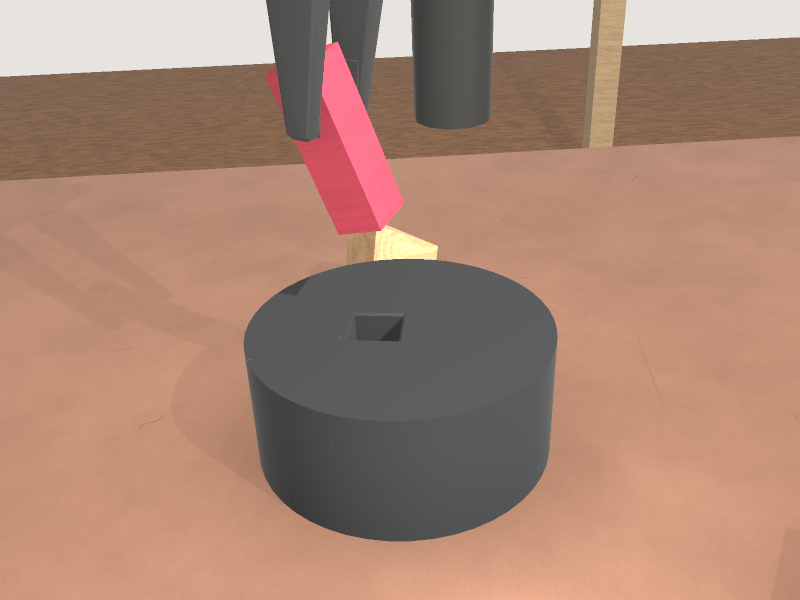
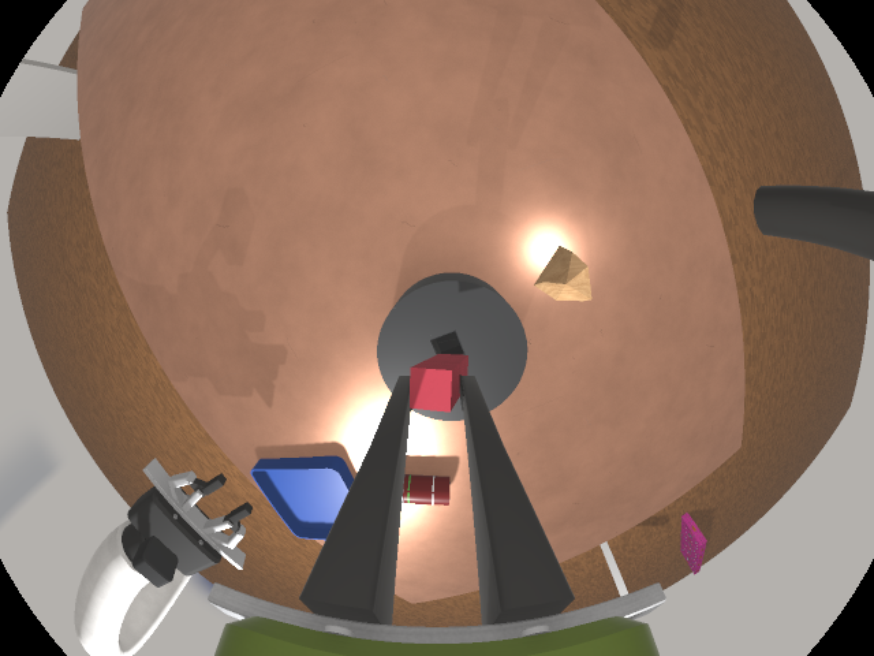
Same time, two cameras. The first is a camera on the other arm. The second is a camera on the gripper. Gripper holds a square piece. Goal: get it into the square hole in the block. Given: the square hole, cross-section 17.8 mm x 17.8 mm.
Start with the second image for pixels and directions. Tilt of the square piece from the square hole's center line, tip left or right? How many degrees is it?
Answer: 10° right
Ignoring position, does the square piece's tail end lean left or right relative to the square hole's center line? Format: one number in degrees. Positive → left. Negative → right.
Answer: 10
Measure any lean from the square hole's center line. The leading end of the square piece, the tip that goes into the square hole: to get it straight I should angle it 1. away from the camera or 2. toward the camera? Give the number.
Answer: 2
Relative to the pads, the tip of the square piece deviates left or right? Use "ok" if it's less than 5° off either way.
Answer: Right
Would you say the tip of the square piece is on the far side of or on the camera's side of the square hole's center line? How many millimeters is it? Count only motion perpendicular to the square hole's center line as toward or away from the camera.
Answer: 1 mm to the camera's side
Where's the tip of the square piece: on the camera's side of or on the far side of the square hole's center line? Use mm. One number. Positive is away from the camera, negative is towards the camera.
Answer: -1
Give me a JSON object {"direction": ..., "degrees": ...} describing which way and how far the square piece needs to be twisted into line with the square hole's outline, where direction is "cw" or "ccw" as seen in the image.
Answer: {"direction": "ccw", "degrees": 22}
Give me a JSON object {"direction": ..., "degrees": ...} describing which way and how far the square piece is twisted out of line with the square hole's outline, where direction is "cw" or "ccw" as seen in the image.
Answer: {"direction": "cw", "degrees": 22}
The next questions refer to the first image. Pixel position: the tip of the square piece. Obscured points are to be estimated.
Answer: [371, 218]
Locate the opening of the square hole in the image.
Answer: [376, 326]
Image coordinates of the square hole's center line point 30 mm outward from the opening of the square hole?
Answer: [371, 250]
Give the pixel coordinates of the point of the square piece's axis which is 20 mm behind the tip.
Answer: [348, 166]
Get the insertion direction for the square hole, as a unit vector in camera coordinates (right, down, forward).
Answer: [0.03, 0.88, 0.48]
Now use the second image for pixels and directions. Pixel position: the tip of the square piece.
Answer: [453, 369]
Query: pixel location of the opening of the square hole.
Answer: [447, 347]
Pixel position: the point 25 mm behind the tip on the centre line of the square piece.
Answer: [445, 376]
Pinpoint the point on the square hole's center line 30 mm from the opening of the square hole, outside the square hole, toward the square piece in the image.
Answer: [448, 364]
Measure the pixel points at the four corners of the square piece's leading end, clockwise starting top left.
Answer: [439, 353], [468, 355], [467, 384], [438, 382]
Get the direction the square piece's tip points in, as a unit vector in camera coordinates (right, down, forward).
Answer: [0.21, -0.02, 0.98]
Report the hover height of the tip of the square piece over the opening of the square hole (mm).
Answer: 40
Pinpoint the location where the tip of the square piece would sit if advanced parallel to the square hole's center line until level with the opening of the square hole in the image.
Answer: [451, 345]
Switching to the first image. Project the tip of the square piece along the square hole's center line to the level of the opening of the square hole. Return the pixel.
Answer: [376, 321]
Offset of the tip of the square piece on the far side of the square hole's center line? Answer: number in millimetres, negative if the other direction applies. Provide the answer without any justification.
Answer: 3
